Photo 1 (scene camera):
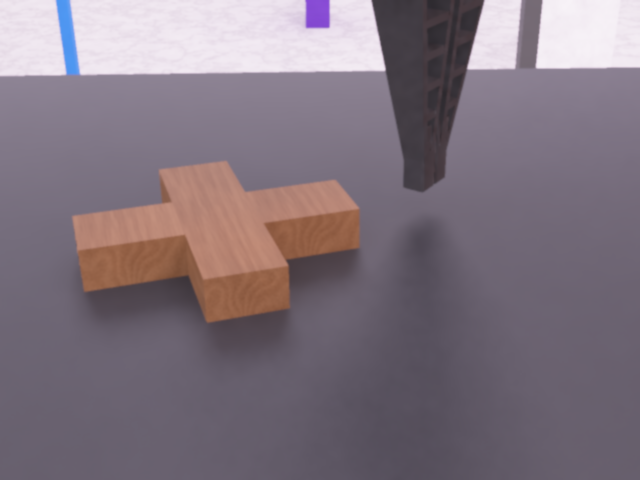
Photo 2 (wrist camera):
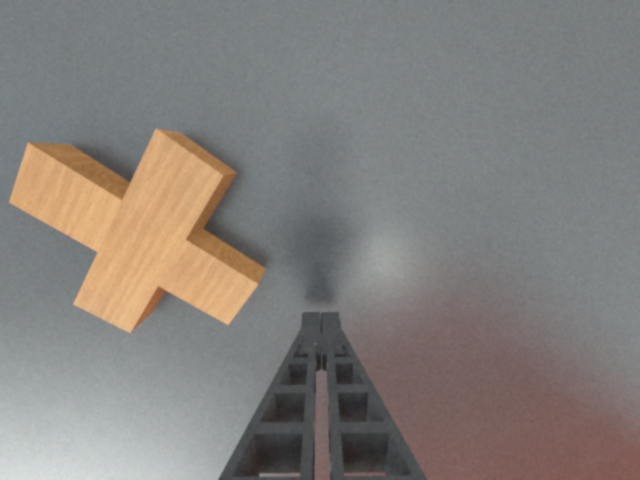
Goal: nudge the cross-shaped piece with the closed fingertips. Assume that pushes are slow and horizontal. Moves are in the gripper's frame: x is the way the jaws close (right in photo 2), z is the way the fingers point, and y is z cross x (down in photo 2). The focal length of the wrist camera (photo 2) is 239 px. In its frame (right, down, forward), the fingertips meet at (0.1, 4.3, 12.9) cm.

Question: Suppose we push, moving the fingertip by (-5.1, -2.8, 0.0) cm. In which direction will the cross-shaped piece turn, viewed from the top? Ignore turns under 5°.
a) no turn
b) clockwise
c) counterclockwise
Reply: a
